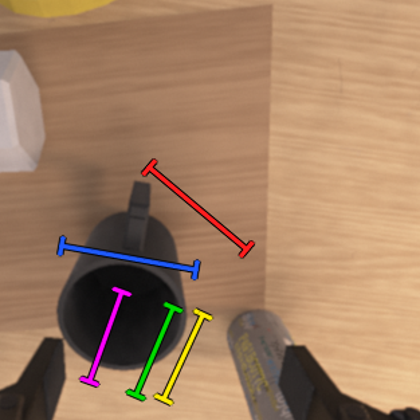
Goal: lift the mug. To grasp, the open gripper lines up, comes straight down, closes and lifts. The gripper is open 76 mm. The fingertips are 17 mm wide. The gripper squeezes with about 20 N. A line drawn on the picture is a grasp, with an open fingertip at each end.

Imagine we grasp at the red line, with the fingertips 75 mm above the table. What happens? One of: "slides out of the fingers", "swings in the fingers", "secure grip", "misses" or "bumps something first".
misses
